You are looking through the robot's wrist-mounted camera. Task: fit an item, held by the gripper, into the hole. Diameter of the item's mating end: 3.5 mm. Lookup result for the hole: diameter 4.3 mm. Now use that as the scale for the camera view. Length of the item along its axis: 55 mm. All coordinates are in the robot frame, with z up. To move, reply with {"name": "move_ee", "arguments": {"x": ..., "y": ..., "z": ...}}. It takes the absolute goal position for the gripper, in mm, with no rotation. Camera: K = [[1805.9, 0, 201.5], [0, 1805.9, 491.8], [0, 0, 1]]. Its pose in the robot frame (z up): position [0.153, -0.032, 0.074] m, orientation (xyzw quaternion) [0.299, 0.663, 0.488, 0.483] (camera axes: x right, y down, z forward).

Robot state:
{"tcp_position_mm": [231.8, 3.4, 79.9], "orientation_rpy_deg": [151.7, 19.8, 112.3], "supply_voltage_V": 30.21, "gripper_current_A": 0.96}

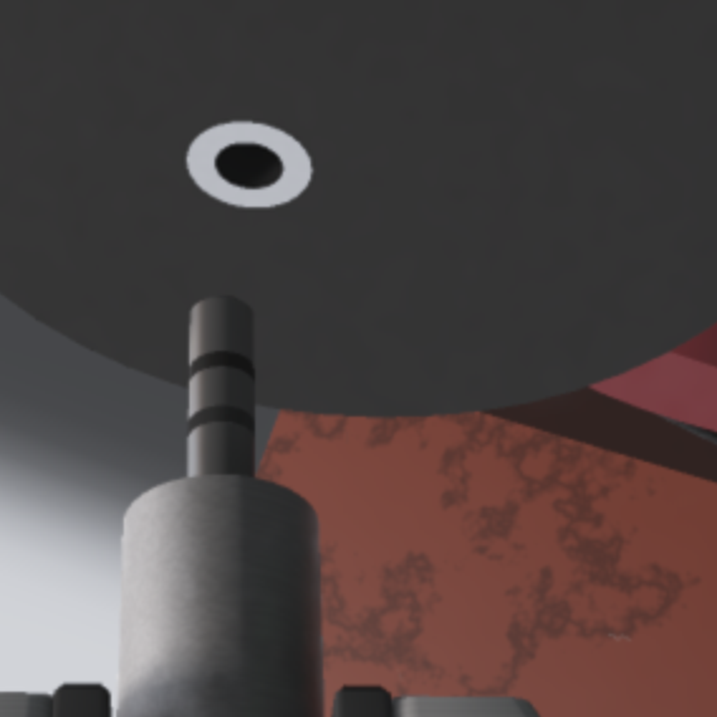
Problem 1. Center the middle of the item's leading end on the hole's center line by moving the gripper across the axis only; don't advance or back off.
{"name": "move_ee", "arguments": {"x": 235.0, "y": 5.5, "z": 81.8}}
